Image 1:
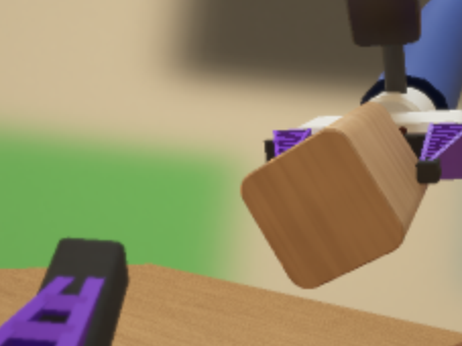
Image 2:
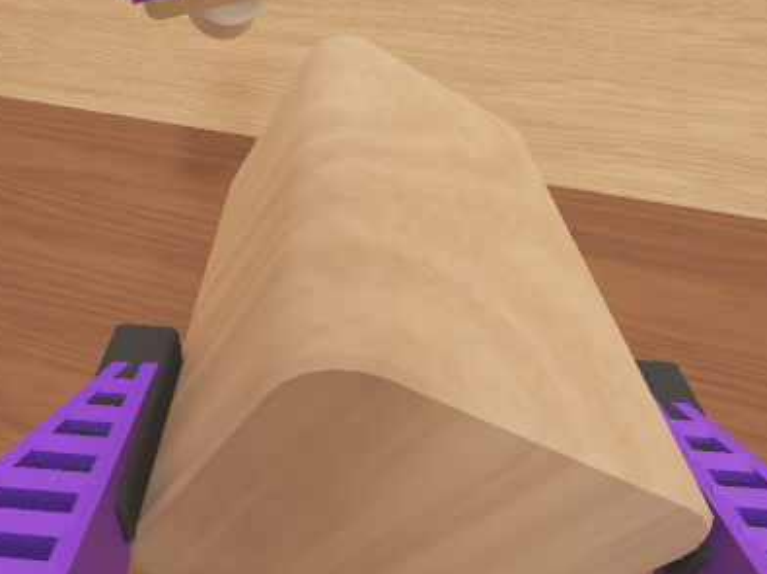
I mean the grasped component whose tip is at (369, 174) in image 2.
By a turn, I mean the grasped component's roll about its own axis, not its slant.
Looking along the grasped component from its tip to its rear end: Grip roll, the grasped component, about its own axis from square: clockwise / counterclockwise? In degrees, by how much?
27.6 degrees counterclockwise
